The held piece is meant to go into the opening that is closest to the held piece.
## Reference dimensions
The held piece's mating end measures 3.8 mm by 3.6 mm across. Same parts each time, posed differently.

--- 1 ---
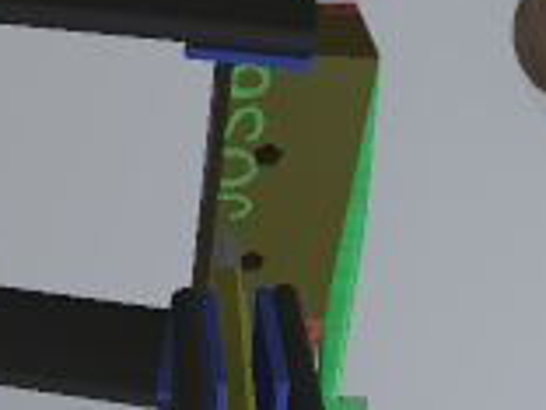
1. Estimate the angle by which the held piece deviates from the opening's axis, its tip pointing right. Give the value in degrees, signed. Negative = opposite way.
3

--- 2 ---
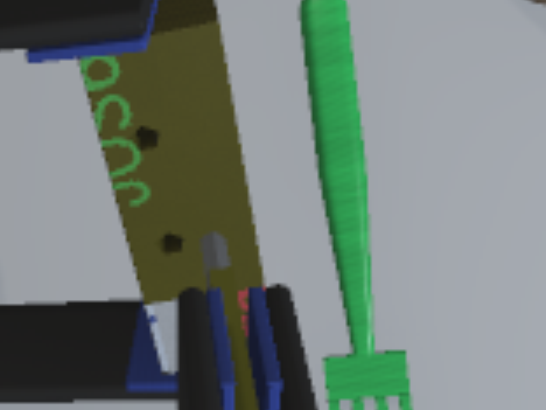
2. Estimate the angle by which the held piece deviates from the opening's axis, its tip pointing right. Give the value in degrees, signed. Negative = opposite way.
0

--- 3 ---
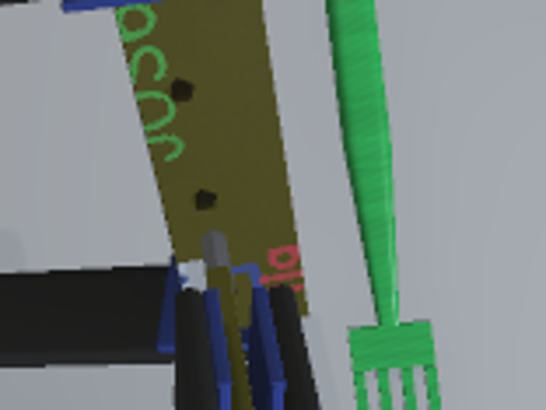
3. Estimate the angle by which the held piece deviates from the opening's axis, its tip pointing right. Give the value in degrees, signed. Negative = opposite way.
0

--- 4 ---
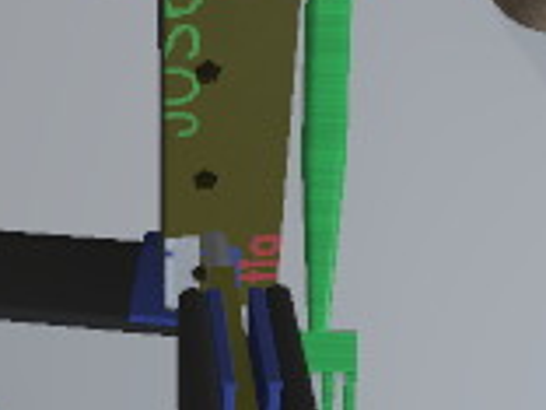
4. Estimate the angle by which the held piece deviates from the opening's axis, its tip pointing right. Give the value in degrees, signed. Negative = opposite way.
0

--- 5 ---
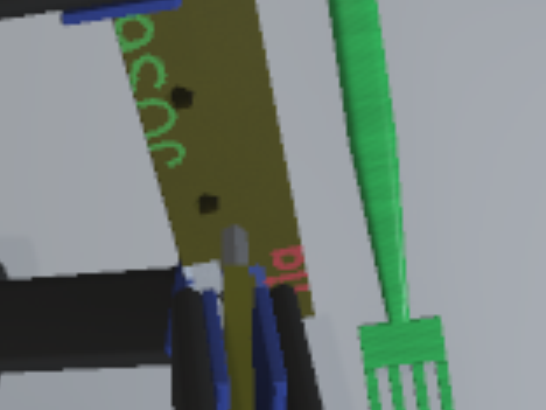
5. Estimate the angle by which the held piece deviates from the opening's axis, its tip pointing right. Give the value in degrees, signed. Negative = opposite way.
6

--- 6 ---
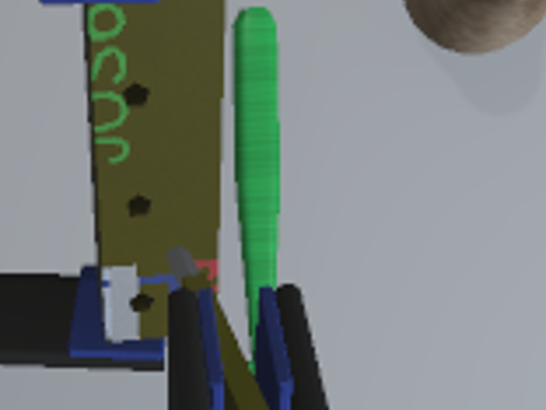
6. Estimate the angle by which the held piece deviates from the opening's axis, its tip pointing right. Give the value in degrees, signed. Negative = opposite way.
-6

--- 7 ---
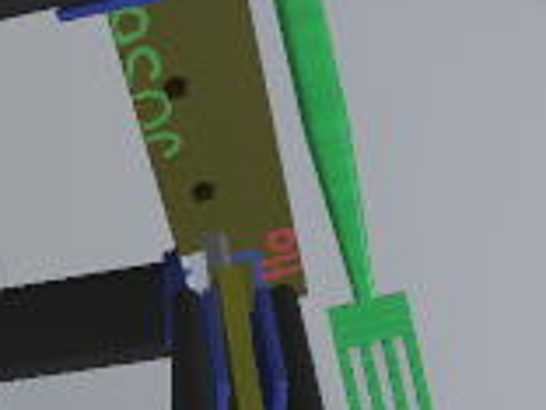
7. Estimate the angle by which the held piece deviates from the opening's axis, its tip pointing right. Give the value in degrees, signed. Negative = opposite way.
7

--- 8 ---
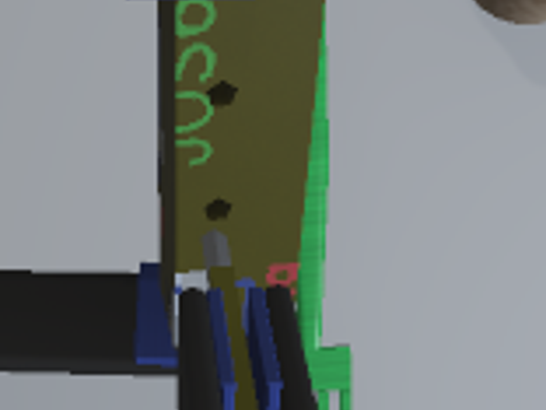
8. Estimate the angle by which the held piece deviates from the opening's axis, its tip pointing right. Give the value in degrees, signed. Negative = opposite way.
5
